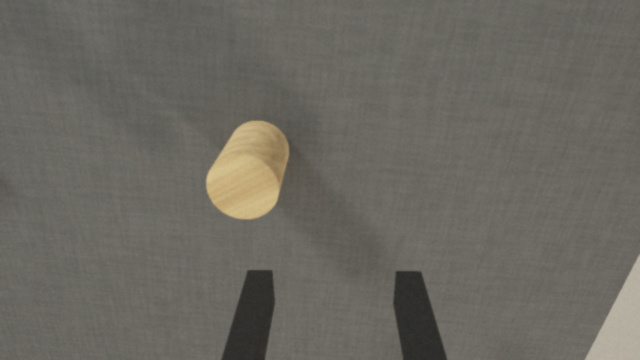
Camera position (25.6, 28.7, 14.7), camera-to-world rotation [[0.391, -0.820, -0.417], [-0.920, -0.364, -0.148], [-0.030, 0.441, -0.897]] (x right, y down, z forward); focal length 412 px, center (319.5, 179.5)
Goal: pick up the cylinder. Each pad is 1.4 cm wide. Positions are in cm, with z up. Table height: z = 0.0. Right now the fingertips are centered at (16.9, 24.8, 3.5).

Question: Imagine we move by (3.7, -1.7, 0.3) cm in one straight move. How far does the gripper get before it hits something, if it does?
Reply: All the way

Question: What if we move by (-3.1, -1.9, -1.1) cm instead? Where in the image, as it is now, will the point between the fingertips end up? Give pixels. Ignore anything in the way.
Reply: (346, 336)

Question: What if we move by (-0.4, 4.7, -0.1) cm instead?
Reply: (199, 245)

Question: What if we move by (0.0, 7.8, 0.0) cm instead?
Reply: (107, 202)

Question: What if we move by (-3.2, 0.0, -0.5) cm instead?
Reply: (300, 333)

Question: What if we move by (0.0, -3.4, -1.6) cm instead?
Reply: (413, 285)

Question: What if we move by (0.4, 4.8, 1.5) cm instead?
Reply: (187, 253)

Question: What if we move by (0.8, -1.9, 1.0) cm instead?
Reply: (398, 305)
